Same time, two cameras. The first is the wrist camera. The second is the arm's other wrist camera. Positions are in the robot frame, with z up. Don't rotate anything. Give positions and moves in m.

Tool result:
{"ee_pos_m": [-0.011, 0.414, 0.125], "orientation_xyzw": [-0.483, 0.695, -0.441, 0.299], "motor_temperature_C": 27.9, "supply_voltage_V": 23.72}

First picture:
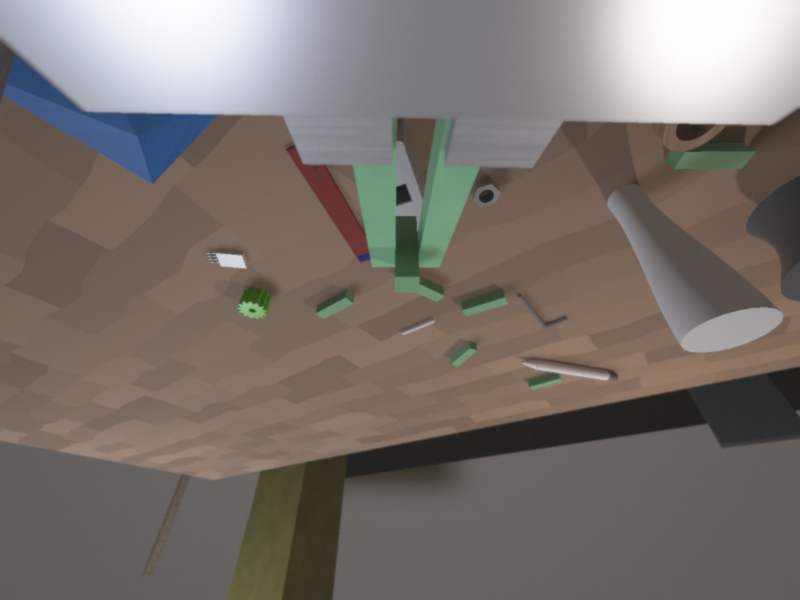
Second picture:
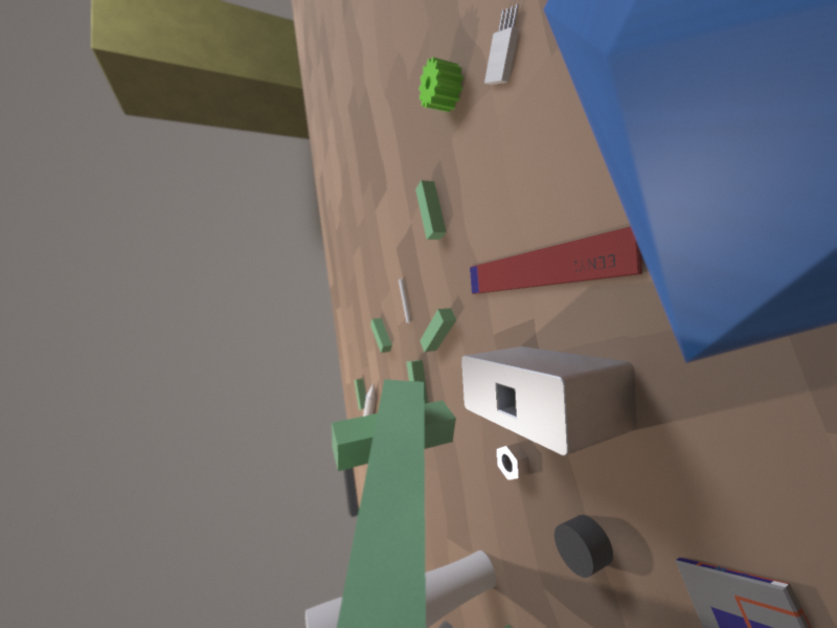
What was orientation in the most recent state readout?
[-0.483, 0.695, -0.441, 0.299]

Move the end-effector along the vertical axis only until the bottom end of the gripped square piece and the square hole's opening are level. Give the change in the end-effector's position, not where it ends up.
[0.000, 0.000, -0.027]

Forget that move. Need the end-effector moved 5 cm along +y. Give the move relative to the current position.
[0.000, 0.050, 0.000]
